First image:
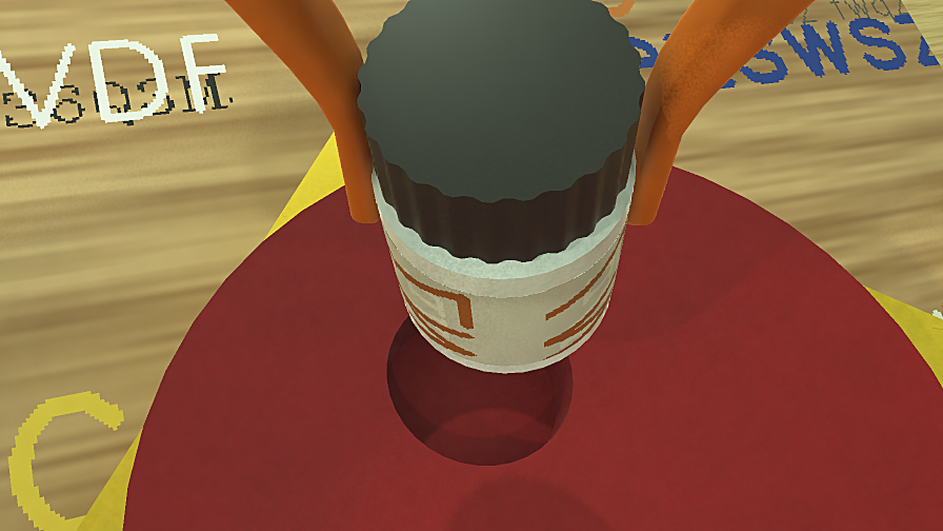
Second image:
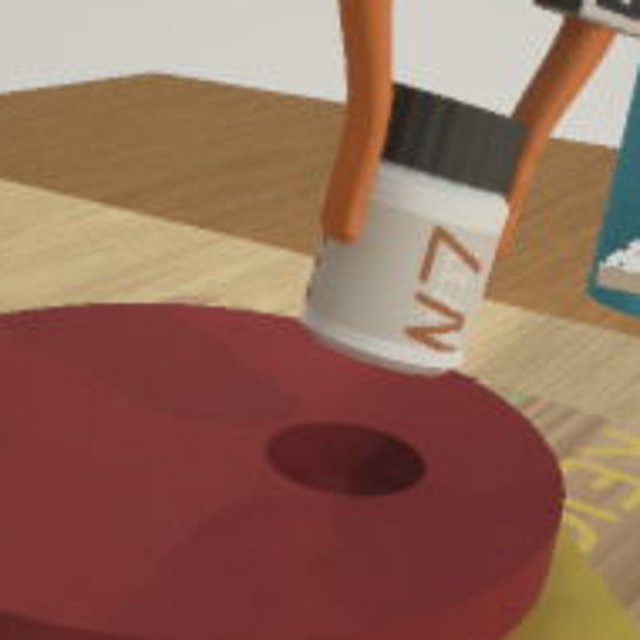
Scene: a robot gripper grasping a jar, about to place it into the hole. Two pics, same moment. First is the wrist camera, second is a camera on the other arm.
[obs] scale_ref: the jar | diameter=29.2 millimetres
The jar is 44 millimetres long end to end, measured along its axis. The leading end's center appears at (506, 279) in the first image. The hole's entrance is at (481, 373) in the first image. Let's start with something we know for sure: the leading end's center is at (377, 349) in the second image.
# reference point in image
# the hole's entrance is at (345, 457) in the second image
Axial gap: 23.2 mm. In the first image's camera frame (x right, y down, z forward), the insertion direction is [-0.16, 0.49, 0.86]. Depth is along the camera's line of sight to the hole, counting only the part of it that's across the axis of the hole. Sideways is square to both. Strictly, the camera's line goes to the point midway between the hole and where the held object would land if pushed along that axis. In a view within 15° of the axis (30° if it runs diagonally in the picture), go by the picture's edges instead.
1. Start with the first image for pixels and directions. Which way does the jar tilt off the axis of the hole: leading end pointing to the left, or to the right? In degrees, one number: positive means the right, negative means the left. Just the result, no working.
10
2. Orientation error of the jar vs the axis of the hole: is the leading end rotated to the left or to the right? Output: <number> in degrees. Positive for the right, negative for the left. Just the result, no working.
10
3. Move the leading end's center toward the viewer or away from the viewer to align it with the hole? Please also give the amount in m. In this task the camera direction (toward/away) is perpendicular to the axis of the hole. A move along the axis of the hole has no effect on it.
toward, 0.0041 m
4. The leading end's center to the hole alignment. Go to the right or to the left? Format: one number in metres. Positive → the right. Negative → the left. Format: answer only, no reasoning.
0.0019
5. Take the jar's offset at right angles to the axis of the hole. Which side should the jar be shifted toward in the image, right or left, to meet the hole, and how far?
Right, 1.9 mm
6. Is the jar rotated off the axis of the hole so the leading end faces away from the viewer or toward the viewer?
away
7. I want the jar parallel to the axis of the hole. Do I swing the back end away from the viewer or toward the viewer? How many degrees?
away, 7 deg
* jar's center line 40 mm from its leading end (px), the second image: (444, 123)
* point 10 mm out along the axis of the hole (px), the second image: (352, 408)
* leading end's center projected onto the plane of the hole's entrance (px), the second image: (360, 467)
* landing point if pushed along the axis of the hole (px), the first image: (479, 347)
